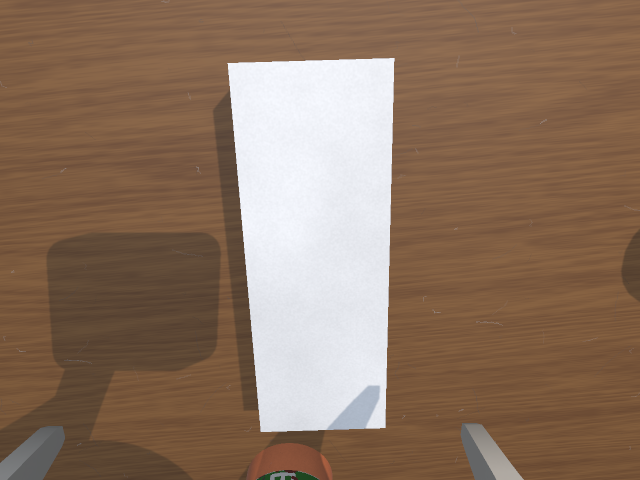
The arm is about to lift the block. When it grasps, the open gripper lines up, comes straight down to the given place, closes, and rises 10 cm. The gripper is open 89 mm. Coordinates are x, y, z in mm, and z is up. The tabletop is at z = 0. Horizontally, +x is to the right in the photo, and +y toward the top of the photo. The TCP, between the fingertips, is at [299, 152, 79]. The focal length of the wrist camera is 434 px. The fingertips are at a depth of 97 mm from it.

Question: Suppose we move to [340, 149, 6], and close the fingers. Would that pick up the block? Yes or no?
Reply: No

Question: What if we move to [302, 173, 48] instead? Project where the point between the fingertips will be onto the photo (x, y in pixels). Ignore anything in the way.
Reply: [284, 286]

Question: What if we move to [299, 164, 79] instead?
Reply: [261, 385]
